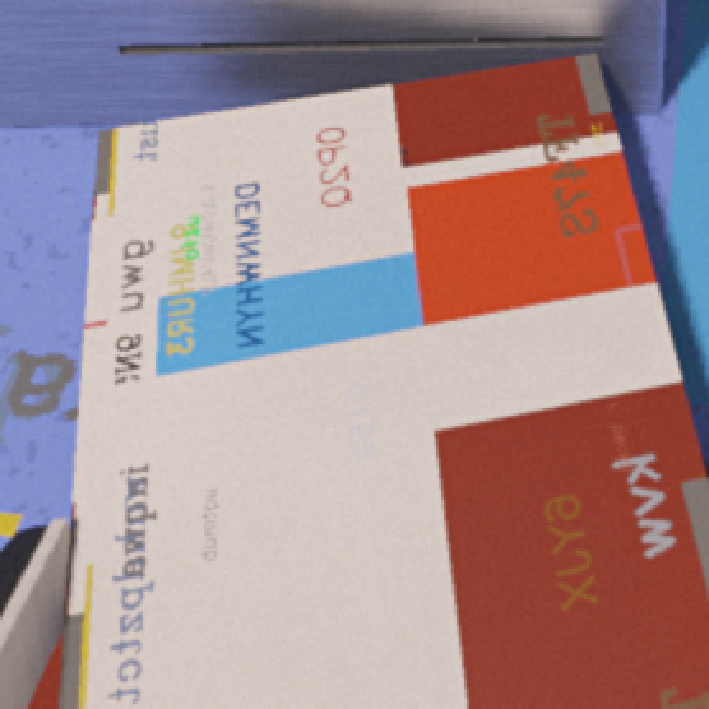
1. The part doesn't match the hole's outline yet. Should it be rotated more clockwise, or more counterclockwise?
It should be rotated more counterclockwise.
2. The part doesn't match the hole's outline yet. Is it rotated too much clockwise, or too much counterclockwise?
It's rotated too much clockwise.
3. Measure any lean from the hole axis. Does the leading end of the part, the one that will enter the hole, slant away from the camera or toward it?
away
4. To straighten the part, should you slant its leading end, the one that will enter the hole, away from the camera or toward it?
toward
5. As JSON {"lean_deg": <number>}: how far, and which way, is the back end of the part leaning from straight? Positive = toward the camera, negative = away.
{"lean_deg": 3.3}
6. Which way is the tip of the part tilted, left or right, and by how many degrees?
Left, 10.6 degrees
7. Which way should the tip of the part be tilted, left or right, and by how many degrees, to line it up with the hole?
Right, 10.6 degrees
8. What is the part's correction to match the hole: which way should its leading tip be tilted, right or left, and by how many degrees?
Right, 10.6 degrees
